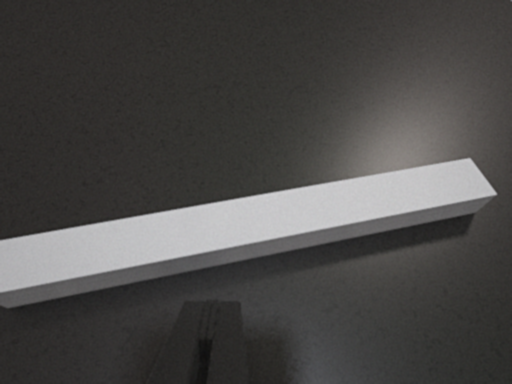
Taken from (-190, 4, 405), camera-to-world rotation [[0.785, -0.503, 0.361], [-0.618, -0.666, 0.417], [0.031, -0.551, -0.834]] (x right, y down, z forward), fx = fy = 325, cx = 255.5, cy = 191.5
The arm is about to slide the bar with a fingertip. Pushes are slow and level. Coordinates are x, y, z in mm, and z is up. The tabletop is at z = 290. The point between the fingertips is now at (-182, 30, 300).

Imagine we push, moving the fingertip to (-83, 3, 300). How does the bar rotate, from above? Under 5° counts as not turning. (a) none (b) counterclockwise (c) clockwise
a

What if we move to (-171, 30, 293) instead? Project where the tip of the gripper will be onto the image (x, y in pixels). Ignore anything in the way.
(242, 295)
